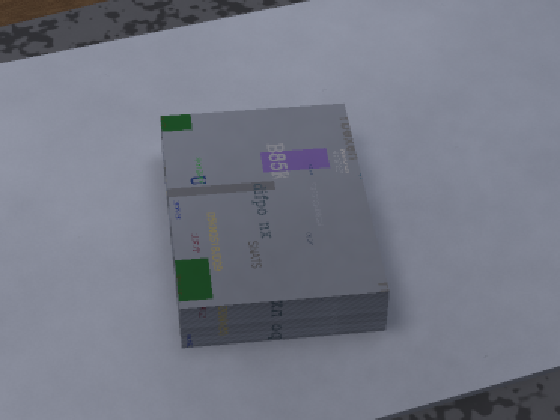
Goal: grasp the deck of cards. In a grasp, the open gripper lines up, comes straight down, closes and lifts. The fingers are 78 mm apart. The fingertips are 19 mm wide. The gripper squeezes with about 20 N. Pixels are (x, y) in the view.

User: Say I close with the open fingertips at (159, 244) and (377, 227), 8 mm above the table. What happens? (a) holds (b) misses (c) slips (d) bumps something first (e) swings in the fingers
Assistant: a
